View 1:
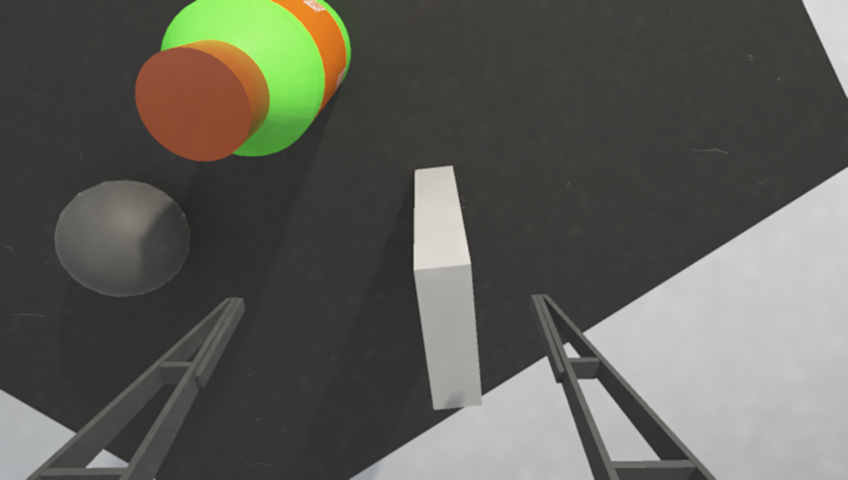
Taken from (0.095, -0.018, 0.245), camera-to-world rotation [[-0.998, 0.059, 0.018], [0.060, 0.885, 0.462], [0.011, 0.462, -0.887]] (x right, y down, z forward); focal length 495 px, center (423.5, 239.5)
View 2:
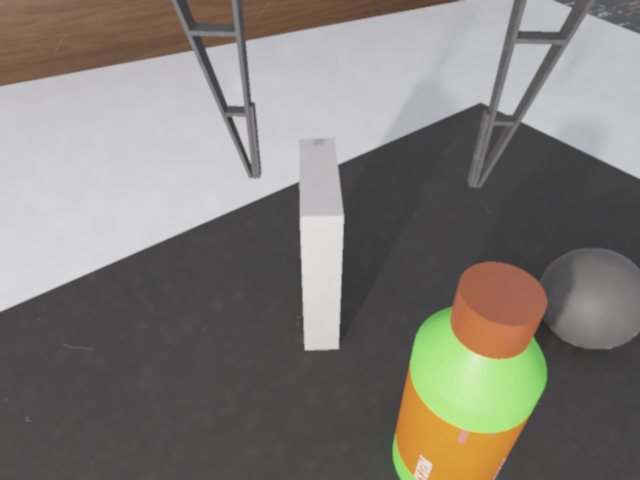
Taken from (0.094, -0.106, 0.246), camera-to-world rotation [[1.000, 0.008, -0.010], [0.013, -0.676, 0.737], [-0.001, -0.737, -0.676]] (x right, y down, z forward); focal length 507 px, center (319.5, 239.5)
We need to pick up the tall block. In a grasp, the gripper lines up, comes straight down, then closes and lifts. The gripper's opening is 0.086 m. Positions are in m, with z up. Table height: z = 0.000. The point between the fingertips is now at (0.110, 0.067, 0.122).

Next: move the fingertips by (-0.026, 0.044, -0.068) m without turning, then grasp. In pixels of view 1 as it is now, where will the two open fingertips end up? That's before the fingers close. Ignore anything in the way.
(366, 293) and (552, 291)

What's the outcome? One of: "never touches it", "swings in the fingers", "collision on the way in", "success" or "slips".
success

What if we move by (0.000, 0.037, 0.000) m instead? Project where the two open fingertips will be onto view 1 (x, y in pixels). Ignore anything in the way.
(270, 395) and (525, 392)

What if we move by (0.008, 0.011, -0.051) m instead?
(270, 255) and (483, 253)
